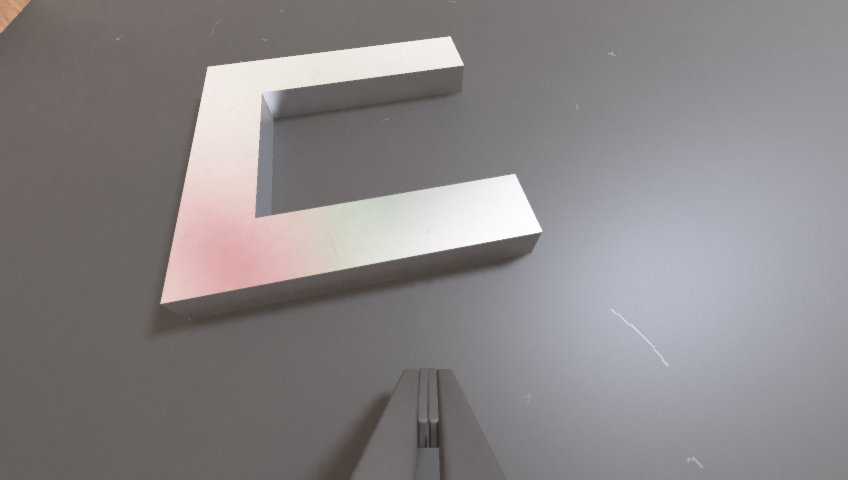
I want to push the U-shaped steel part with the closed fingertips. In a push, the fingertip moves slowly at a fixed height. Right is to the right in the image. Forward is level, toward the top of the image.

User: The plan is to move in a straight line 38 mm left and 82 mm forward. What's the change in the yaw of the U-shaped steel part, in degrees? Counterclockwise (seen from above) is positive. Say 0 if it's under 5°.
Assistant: 0
